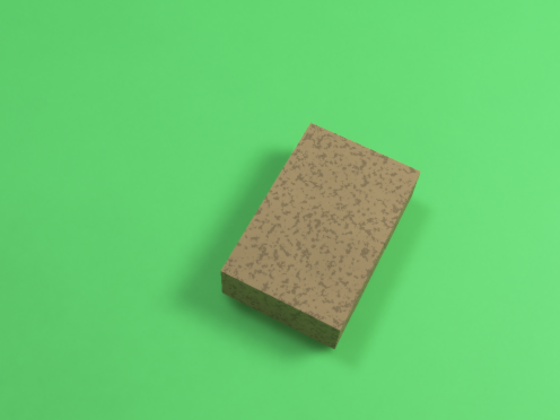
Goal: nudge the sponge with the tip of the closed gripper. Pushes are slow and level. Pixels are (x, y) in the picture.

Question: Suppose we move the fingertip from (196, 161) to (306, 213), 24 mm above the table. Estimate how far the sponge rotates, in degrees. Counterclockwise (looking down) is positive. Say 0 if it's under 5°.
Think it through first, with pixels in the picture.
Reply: In the picture, it goes mostly right.
The center of mass is at (322, 231). Projected to the push's height, it's at (323, 222).
The push's line passes through the center of mass.
Pushing right, through the center of mass, slides it with almost no turn.
Answer: 0
